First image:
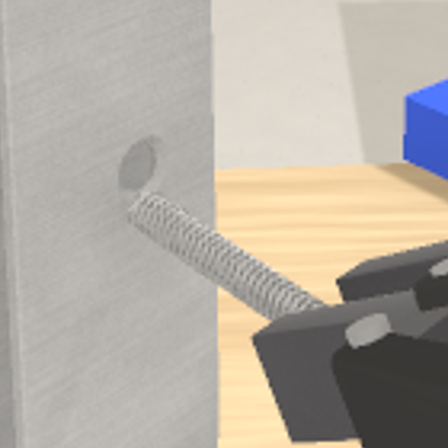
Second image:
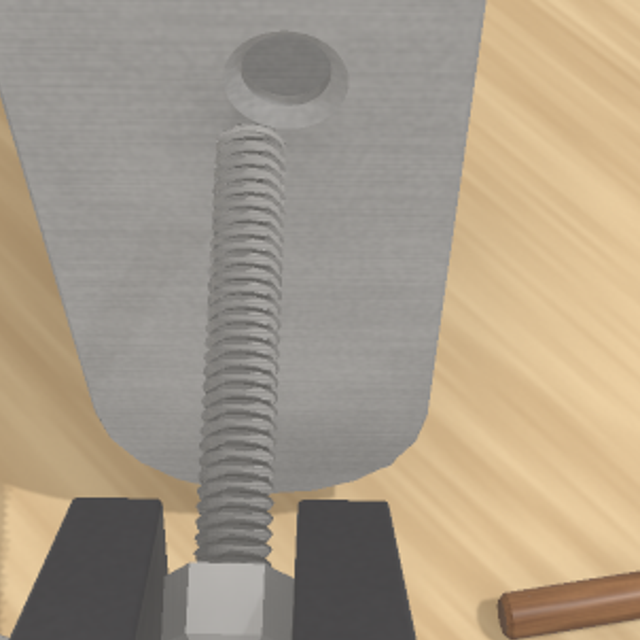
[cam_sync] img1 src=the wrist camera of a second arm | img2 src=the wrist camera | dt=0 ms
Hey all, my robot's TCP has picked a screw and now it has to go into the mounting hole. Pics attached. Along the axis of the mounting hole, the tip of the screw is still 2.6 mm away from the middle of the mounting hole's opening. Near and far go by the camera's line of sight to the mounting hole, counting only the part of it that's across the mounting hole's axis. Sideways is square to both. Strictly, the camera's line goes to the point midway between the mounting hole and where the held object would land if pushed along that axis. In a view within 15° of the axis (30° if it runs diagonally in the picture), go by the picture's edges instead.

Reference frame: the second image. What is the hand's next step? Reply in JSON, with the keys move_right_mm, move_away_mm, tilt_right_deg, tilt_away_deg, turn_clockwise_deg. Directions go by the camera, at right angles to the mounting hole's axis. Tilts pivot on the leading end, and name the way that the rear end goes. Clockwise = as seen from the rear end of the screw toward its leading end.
{"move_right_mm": 2.6, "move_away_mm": -4.2, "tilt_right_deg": 0, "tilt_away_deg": -9, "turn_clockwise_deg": 0}
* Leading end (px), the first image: (142, 207)
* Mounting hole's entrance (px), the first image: (143, 169)
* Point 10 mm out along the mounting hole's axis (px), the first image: (192, 190)
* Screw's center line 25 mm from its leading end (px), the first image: (269, 293)
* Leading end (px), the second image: (251, 143)
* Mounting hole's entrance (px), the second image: (285, 82)
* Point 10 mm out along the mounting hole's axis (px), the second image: (282, 180)
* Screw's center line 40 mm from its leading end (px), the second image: (230, 618)
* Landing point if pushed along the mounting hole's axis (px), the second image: (252, 119)
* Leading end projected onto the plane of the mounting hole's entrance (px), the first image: (129, 202)
